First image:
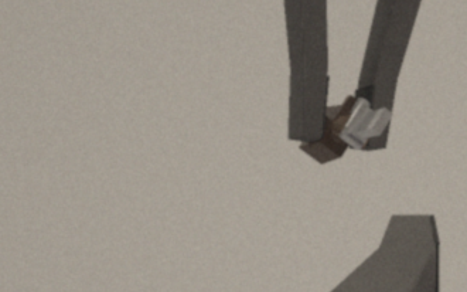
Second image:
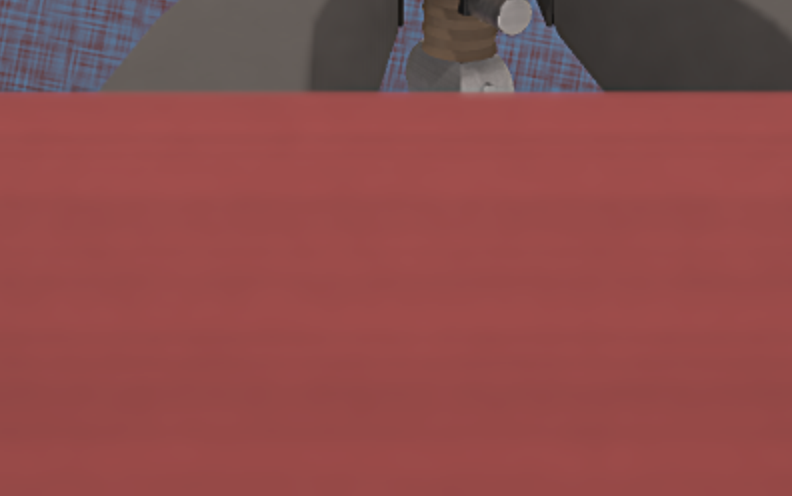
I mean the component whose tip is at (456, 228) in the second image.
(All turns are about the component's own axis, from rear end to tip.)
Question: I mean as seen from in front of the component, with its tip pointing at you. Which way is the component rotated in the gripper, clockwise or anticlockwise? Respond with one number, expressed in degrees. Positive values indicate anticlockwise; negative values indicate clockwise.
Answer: -28

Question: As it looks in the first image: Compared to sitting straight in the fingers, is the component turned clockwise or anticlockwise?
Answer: Clockwise

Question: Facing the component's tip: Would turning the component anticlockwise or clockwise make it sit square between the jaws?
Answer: Anticlockwise

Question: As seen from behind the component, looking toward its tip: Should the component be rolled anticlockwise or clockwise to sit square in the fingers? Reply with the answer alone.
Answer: Clockwise

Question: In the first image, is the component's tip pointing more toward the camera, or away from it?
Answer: Toward
